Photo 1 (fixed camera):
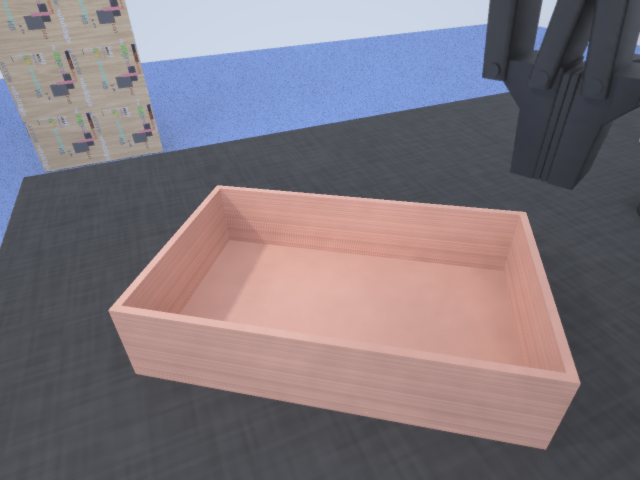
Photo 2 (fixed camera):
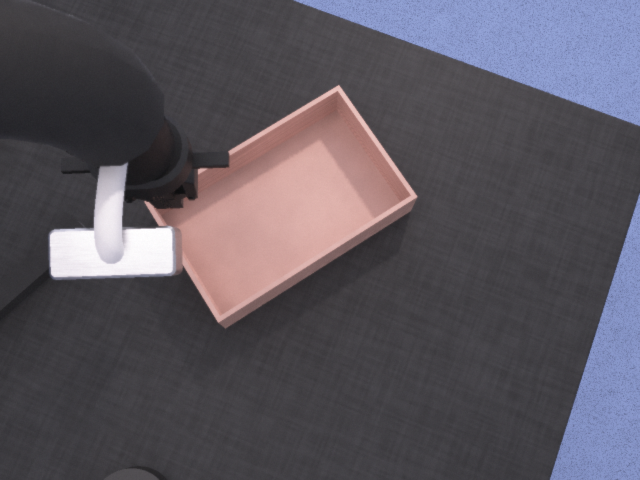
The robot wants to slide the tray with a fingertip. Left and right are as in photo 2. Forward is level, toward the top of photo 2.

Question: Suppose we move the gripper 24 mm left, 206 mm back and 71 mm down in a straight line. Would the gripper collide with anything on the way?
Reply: No.
